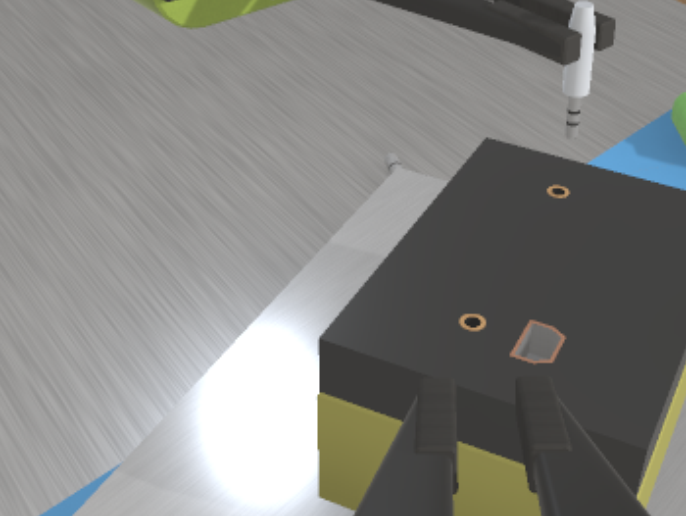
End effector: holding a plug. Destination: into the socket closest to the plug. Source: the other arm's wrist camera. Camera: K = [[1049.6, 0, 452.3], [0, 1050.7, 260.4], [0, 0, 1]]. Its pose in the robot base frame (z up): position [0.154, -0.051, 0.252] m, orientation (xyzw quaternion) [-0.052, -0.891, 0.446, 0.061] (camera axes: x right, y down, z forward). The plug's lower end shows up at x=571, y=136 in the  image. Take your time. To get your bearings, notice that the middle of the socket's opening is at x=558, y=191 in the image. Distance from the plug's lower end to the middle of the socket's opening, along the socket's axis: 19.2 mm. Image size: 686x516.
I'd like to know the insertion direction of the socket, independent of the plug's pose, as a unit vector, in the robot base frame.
[0.00, 0.00, -1.00]
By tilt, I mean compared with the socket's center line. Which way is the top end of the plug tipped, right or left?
It's tipped left.
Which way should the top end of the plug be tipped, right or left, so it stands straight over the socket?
It should be tipped right.
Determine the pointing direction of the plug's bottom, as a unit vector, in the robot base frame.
[-0.04, 0.02, -1.00]
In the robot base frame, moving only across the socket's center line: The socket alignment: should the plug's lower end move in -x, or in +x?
+x
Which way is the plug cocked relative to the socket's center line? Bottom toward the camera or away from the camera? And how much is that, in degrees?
0°
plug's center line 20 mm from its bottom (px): x=577, y=70
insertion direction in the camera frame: [-0.06, 0.80, 0.59]
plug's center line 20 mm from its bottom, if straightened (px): x=580, y=71
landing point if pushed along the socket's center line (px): x=562, y=194
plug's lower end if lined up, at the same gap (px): x=566, y=133
